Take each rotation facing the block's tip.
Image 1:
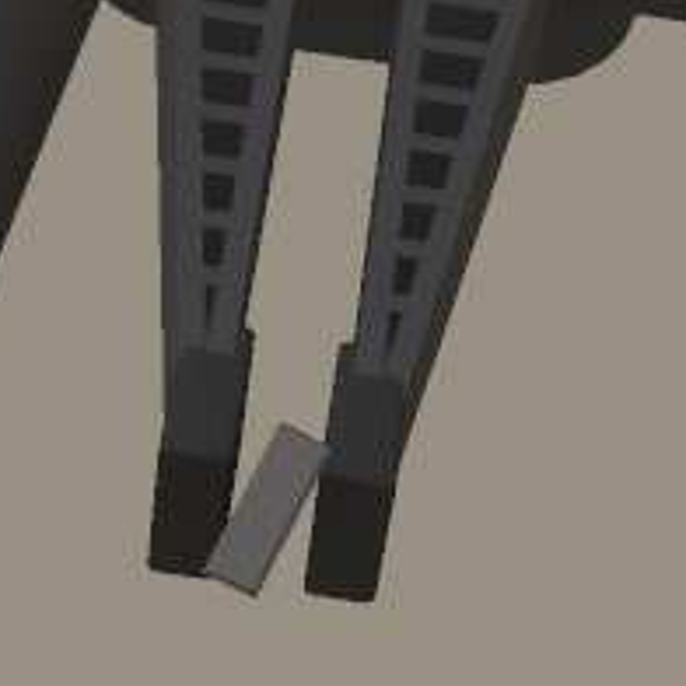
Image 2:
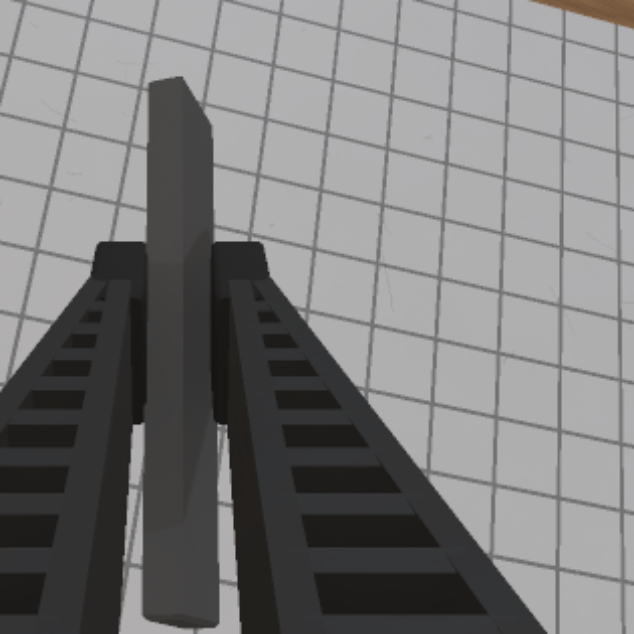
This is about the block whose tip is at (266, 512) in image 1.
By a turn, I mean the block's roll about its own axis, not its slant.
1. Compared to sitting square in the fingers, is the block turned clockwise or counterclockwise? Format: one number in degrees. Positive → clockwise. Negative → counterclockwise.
19

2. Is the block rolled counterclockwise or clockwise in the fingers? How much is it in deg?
19 degrees clockwise
